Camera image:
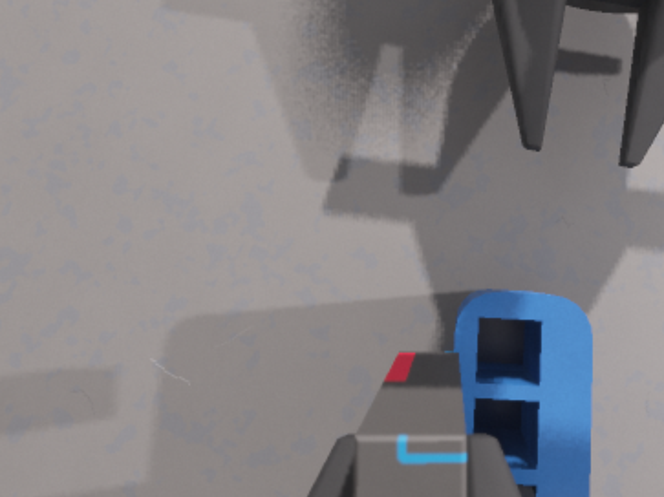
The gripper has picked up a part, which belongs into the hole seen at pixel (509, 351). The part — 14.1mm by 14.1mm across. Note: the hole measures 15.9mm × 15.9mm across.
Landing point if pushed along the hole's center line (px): (430, 377)
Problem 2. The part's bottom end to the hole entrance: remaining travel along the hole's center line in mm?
Can't tell exactly when looking along the axis: probably 2 to 21 mm. A side view would settle it.
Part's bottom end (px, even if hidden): (428, 382)
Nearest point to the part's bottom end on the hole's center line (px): (511, 355)
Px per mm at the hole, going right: 4.0
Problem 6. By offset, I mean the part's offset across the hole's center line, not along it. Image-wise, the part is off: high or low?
Low
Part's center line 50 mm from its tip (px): (419, 438)
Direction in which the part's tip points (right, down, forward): [-0.02, 0.14, 0.99]
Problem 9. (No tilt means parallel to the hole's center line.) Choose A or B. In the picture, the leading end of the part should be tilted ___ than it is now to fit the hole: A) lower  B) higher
A
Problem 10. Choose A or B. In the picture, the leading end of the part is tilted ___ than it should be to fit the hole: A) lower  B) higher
B
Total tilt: 2°
